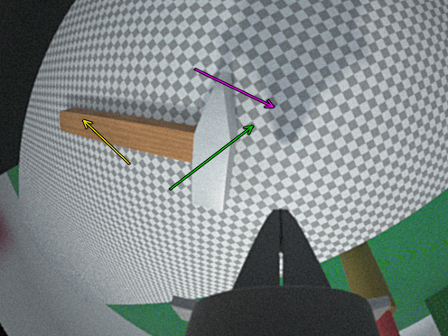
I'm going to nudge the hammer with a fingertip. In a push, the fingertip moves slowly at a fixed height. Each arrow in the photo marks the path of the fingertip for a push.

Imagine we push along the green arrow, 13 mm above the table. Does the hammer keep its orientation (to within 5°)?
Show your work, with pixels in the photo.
The push goes from (170, 189) to (252, 126).
In the photo, it goes mostly right.
The center of mass is at (200, 150).
The push's line passes below the center of mass.
Pushing right, below the center of mass, turns it counterclockwise.
Answer: No.
